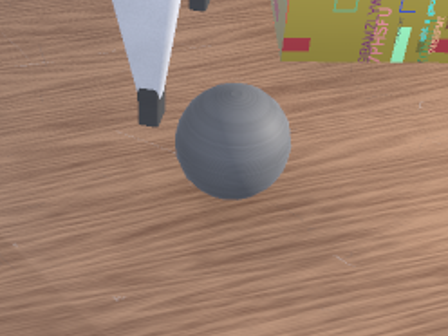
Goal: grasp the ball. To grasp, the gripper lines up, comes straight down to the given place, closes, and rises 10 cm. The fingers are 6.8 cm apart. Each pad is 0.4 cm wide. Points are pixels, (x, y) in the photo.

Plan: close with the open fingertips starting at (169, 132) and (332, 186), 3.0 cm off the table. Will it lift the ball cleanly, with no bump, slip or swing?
No.
